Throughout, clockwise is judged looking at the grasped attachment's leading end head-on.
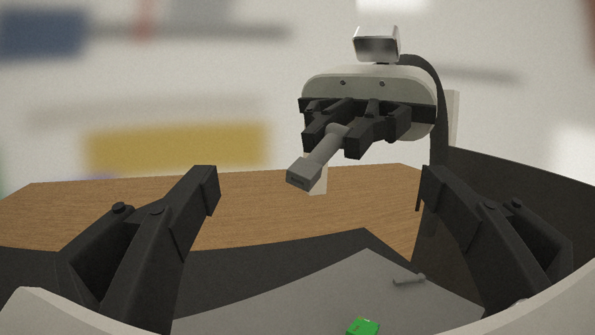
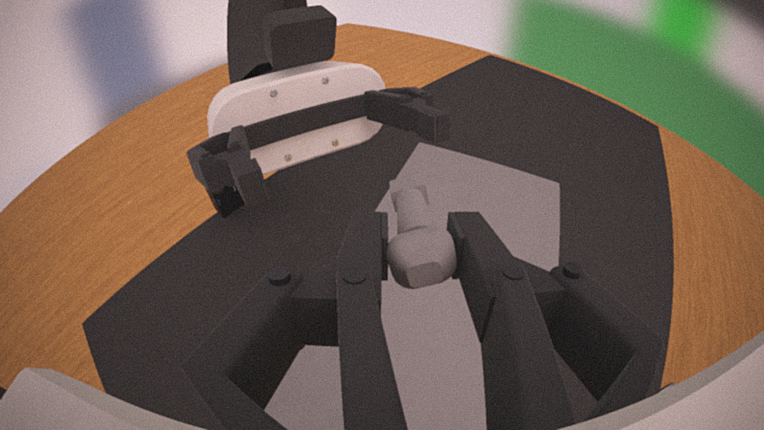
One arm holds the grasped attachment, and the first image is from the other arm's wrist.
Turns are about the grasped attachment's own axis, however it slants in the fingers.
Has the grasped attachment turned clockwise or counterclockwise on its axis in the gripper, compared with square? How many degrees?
Clockwise, 15.6 deg

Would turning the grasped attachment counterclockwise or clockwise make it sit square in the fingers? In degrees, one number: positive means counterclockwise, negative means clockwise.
+15.6

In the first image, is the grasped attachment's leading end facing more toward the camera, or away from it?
Toward
